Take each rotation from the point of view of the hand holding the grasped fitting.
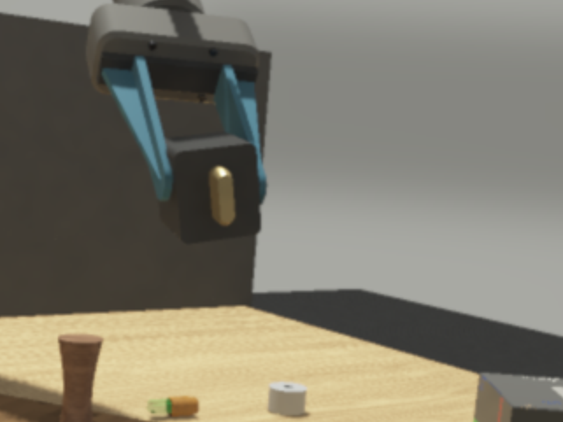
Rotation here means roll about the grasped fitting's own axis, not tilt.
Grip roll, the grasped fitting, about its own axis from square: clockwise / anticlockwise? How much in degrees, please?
10° clockwise
